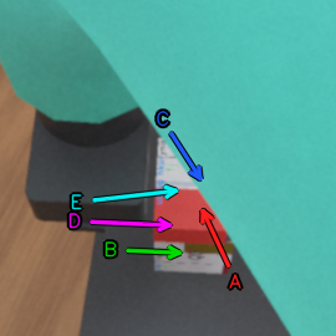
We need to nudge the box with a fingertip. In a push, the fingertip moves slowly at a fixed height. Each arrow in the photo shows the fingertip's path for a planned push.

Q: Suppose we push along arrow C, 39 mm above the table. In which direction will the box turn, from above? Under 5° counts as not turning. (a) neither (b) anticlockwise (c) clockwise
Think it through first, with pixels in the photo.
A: The push goes from (171, 133) to (200, 178).
In the photo, it goes mostly down.
The center of mass is at (194, 209).
The push's line passes right of the center of mass.
Pushing down, right of the center of mass, turns it clockwise.
Answer: c
